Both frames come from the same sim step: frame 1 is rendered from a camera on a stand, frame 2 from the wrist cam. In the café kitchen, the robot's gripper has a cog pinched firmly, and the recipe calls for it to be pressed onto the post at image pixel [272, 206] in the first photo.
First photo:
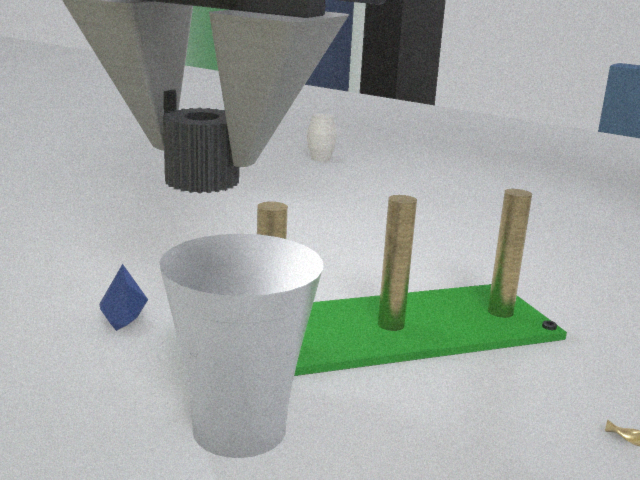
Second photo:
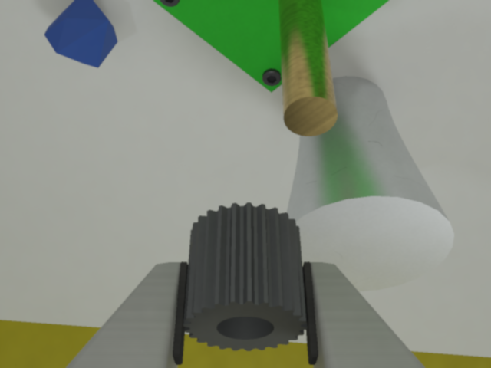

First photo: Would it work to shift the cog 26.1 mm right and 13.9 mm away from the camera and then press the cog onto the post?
Not yet. Swing the cog's tail end 2° away from the camera, pivoting on its leading end. Then make that move, and slide it straight on.

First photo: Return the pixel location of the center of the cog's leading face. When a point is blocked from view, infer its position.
(202, 181)

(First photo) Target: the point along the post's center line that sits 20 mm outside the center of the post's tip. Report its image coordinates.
(274, 155)

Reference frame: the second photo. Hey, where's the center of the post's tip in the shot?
(310, 117)

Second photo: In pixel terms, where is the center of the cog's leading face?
(245, 234)

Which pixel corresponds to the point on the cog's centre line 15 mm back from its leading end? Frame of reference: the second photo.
(245, 291)

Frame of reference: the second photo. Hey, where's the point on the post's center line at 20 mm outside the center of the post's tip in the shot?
(316, 187)

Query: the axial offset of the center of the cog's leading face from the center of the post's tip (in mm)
13.4 mm

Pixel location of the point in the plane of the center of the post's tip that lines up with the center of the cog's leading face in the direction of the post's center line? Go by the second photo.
(246, 191)

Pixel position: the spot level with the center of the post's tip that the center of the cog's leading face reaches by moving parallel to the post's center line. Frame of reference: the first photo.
(202, 216)
